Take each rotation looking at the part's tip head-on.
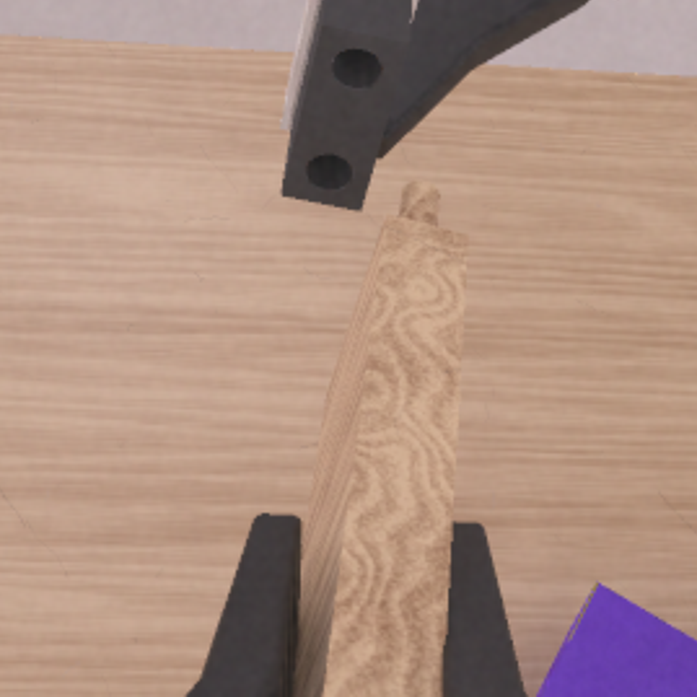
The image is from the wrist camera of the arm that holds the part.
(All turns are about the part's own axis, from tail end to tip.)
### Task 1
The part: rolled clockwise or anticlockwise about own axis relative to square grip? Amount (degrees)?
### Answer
12.8 degrees anticlockwise
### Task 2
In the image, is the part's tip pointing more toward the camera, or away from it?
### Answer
Away
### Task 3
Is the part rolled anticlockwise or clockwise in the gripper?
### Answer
Anticlockwise
